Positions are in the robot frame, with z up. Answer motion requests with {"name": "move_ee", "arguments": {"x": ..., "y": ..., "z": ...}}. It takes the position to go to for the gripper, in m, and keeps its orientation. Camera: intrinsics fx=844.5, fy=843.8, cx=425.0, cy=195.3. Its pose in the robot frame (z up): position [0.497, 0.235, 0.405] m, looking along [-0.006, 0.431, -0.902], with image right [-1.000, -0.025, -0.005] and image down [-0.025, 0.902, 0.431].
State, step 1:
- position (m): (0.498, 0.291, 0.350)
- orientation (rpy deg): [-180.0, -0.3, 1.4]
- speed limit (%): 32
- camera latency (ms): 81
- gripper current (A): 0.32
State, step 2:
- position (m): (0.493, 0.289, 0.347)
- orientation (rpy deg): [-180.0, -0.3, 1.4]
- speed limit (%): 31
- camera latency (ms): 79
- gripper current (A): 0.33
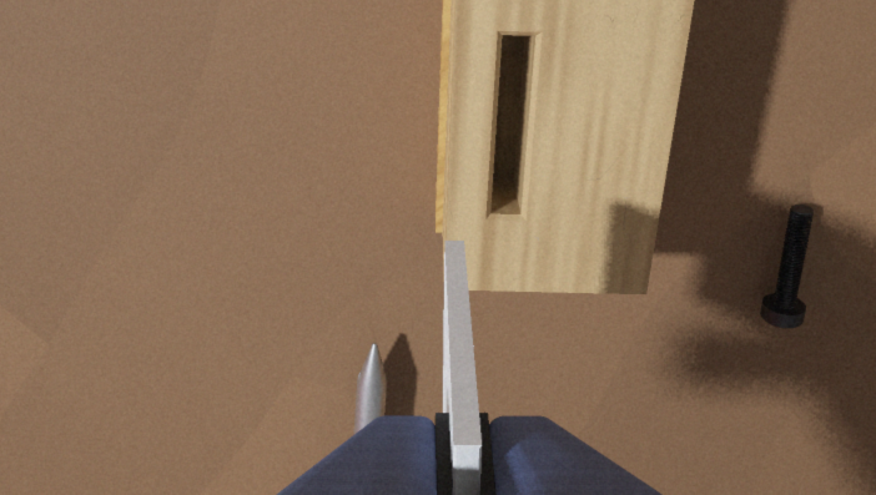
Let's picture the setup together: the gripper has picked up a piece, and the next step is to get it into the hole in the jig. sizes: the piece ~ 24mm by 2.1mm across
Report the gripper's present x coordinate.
0.493 m
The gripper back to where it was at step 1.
{"name": "move_ee", "arguments": {"x": 0.498, "y": 0.291, "z": 0.350}}
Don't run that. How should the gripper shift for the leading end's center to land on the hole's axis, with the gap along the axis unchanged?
{"name": "move_ee", "arguments": {"x": 0.485, "y": 0.275, "z": 0.347}}
